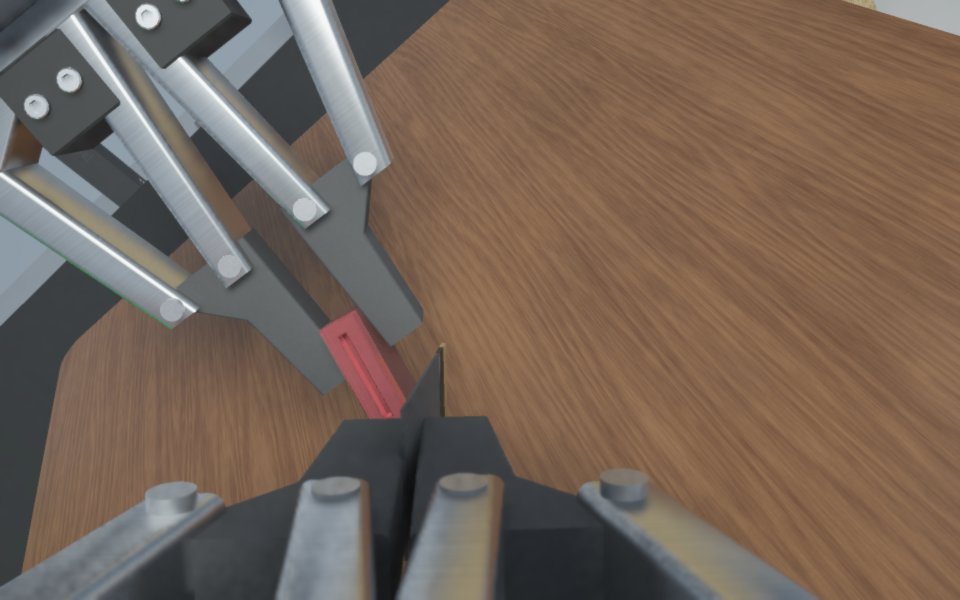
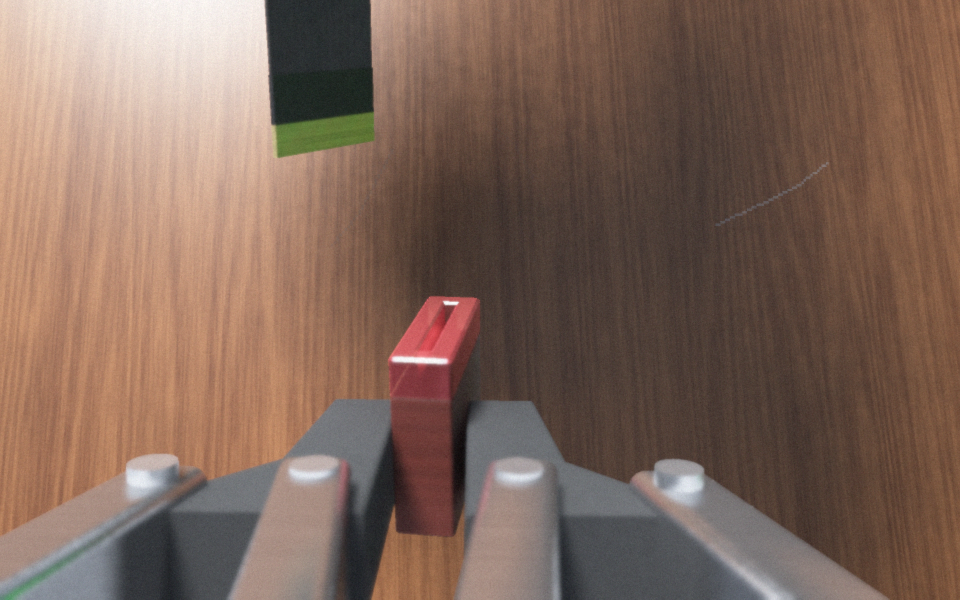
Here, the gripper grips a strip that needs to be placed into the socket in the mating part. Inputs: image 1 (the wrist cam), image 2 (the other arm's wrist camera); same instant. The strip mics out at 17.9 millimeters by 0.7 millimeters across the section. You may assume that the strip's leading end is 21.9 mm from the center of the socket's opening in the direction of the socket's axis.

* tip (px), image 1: (444, 394)
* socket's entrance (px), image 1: (365, 376)
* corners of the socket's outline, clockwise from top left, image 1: (338, 337), (345, 333), (391, 415), (384, 419)
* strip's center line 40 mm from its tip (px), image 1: (413, 465)
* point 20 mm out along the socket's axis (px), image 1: (348, 401)
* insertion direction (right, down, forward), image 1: [0.01, -0.13, 0.99]
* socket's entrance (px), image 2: (438, 324)
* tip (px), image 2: (327, 148)
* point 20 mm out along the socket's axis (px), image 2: (435, 171)
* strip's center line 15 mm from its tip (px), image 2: (322, 30)
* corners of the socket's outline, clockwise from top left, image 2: (444, 302), (456, 302), (431, 350), (417, 349)
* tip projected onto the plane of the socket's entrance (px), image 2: (336, 305)
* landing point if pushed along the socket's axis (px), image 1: (450, 367)
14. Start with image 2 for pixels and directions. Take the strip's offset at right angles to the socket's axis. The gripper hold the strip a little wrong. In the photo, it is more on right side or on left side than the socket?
Left side
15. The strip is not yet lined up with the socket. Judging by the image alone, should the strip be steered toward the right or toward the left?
Toward the right
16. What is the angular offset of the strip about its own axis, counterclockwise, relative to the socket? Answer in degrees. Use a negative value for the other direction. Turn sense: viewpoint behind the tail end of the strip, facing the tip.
-27.3
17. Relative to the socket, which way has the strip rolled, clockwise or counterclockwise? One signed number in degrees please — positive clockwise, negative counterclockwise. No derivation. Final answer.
27.3
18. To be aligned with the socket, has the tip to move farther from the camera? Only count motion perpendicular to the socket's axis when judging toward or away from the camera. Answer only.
no
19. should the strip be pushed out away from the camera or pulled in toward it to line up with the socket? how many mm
pulled in toward the camera, 10.2 mm
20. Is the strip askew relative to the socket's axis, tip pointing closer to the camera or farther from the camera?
farther
